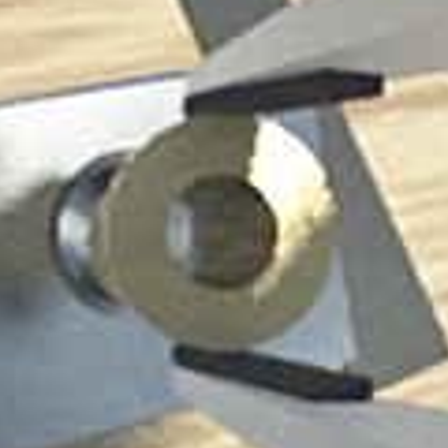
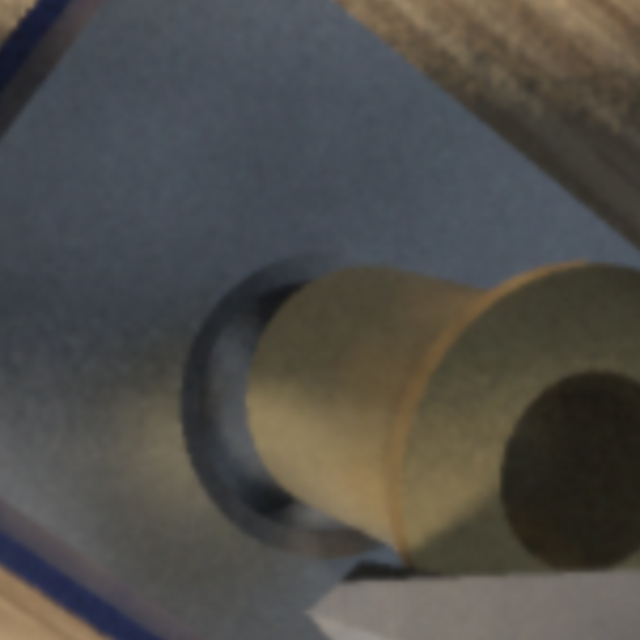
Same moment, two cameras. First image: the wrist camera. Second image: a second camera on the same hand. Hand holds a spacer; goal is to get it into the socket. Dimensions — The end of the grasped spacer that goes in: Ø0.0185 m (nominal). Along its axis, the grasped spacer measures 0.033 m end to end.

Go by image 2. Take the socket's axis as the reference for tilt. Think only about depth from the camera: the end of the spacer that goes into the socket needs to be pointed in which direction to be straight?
Away from the camera
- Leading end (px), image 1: (156, 241)
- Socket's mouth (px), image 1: (131, 234)
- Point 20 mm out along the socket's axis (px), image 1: (190, 237)
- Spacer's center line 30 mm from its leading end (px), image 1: (216, 233)
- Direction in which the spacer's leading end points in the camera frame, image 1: [-0.26, 0.07, 0.96]
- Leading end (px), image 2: (366, 391)
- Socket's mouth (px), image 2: (330, 405)
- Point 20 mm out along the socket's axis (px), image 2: (425, 403)
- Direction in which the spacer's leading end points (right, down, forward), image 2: [-0.48, -0.14, 0.86]
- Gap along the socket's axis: 7.7 mm
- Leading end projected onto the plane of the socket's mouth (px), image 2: (332, 392)
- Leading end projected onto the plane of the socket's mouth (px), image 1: (135, 240)

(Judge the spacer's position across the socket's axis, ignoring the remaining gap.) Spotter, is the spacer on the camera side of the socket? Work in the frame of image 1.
No

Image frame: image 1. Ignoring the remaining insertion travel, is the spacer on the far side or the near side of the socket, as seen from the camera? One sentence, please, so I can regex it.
It is on the far side.

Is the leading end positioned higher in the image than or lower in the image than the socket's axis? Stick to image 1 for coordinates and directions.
Lower

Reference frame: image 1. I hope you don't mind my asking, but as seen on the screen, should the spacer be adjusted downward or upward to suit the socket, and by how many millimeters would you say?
Upward, 0.7 mm
